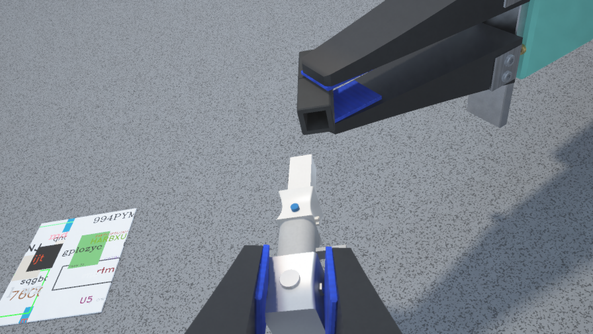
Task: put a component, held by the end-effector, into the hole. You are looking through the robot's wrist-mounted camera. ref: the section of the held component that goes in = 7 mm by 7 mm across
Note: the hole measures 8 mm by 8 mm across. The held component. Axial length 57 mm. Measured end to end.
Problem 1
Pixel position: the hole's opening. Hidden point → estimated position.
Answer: [316, 120]
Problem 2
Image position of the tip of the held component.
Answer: [303, 163]
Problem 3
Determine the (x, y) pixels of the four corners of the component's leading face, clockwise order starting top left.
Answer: [290, 157], [311, 153], [316, 169], [295, 172]
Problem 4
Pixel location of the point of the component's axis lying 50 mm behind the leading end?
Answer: [296, 299]
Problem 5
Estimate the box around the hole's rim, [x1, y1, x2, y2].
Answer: [302, 110, 329, 131]
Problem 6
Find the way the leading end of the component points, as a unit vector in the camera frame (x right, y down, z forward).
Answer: [0.05, -0.70, 0.71]
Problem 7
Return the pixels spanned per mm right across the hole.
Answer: 2.8
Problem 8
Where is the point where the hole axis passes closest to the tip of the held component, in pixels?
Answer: [316, 161]
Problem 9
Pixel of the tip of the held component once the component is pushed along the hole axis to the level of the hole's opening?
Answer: [304, 123]
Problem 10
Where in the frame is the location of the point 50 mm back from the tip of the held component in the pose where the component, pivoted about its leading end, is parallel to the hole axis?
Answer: [301, 298]
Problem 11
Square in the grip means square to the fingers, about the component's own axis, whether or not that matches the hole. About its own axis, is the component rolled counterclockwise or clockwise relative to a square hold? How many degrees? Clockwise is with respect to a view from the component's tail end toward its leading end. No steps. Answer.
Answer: counterclockwise, 15°
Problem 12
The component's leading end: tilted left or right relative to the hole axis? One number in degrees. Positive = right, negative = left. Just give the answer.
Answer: 1
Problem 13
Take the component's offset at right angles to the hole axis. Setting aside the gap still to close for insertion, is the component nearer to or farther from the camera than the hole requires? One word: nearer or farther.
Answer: farther
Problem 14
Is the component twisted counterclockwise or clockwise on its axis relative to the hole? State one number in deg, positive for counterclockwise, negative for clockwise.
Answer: 3
